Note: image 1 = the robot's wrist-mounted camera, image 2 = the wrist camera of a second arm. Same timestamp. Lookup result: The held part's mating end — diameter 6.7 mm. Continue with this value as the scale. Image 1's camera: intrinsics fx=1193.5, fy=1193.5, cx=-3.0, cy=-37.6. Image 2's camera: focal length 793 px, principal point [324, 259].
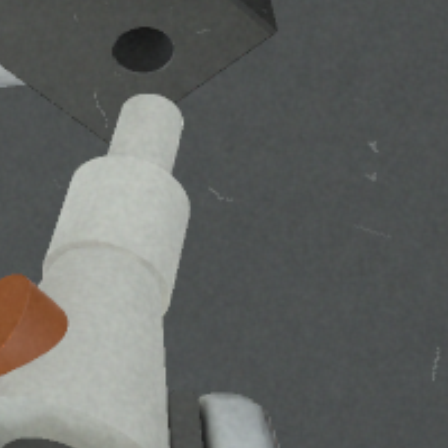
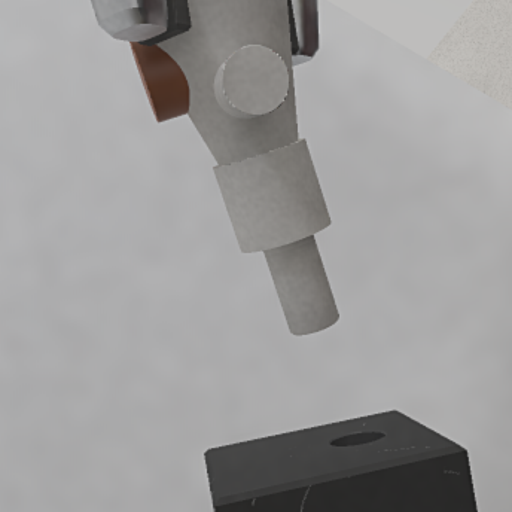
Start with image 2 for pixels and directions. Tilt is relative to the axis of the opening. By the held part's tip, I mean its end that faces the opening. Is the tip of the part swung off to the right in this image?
Yes.
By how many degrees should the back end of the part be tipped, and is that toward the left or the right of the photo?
8.1°, toward the right.
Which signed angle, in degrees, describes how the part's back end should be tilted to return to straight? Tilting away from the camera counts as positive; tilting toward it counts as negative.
+11.6°
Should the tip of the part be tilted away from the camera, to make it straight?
No
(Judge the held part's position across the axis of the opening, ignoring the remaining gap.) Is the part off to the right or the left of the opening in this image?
The left
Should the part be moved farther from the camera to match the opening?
No
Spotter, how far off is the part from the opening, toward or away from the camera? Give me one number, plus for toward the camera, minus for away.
-2.0 mm
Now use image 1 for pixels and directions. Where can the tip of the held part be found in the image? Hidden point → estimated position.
[152, 116]
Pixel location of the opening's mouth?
[143, 51]
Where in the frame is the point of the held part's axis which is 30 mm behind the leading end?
[88, 347]
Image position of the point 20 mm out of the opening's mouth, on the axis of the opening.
[154, 175]
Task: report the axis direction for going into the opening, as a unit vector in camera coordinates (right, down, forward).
[0.04, -0.59, 0.81]
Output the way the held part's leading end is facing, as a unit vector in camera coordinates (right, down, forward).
[0.29, -0.57, 0.77]
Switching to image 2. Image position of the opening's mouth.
[357, 437]
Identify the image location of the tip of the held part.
[315, 325]
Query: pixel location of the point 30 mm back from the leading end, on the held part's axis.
[241, 99]
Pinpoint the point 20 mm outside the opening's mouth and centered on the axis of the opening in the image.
[331, 282]
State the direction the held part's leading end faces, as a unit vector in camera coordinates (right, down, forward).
[0.30, 0.93, 0.20]
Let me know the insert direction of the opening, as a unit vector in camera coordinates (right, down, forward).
[0.17, 0.99, 0.00]
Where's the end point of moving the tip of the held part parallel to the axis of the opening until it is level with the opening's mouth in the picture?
[334, 438]
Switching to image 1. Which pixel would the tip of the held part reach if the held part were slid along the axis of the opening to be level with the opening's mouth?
[144, 28]
